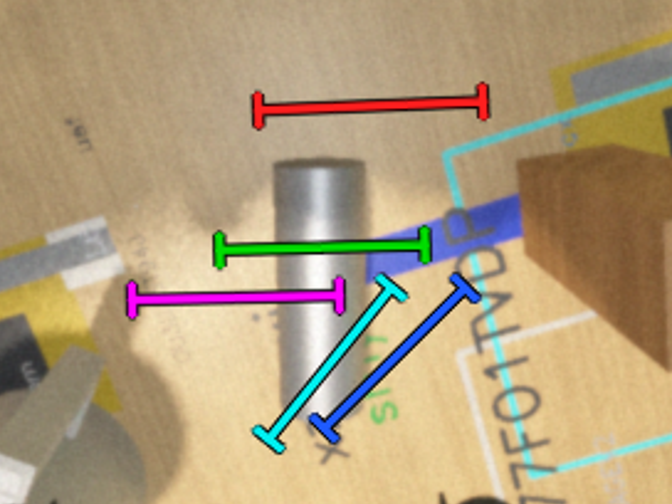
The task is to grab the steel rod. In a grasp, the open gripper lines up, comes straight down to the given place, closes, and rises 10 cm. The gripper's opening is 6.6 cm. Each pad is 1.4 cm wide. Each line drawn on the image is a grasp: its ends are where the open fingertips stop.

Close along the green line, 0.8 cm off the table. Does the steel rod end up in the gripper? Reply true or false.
true
